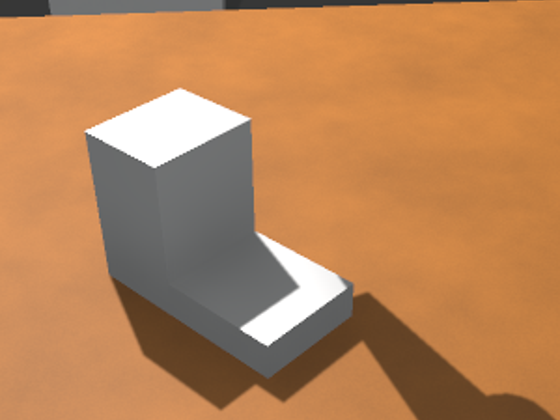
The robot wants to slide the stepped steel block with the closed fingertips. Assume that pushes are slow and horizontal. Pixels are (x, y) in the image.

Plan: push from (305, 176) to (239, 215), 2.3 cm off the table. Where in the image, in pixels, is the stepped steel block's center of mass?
(195, 224)

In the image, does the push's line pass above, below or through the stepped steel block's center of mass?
Below it

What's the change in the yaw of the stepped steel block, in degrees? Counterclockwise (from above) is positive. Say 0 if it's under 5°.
-13
